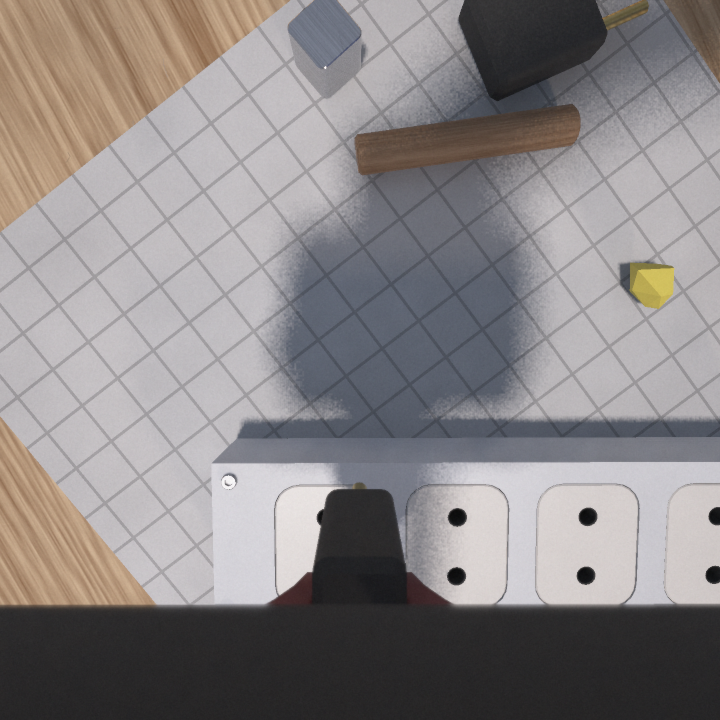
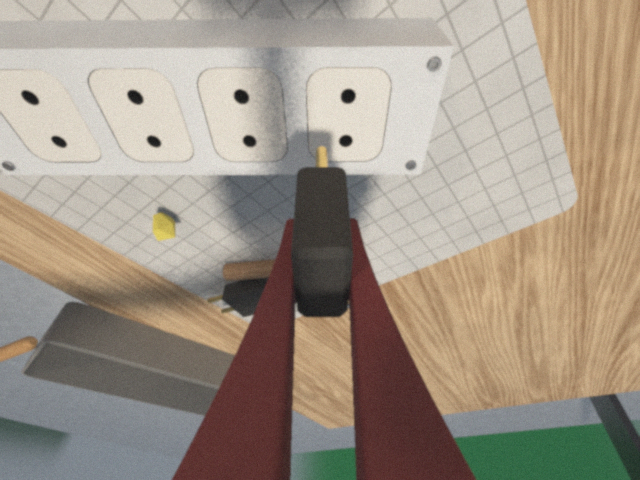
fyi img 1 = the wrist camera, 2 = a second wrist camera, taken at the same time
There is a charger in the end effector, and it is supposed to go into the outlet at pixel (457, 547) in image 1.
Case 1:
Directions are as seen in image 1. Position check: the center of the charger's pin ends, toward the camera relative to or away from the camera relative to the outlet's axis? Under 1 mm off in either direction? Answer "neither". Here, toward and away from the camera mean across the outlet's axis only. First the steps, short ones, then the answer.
Image 1: tip at (359,522), outlet at (457,547)
Image 2: tip at (321,171), outlet at (245,120)
Let g be the gap along the axis, d the offset away from image 1's camera, and s the offset to the right in image 1
s ≈ -26.0 mm
In image 1 it looks -16.1 mm out along the axis: 0.45 g + 0.88 d + 0.15 s = -16.1
In image 2 it looks 7.2 mm out along the axis: 0.5 g - 0.66 d + 0.56 s = 7.2
Solving: g = 15.1 mm, d = -21.6 mm
Answer: Toward
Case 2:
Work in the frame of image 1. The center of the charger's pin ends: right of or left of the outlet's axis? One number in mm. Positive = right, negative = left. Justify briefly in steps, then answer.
Tip at (359,522), outlet at (457,547)
Gap along the axis ≈ 15.1 mm
Pushed straight in, it lands at (359,503)
Its miss has a component of 83.7 px left
Scale that way ≈ 3.21 px/mm
Offset = 83.7 / 3.21 = 26.1 mm
Answer: -26.1
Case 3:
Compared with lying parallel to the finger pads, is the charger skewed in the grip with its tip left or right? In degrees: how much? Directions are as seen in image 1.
0°
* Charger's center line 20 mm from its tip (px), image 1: (359,555)
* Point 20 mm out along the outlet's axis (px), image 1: (471,579)
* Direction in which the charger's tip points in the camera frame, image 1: [0.00, -0.08, 1.00]
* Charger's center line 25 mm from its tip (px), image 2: (321,213)
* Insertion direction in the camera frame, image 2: [0.01, -0.74, 0.67]
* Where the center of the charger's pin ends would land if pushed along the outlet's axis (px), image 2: (321,150)
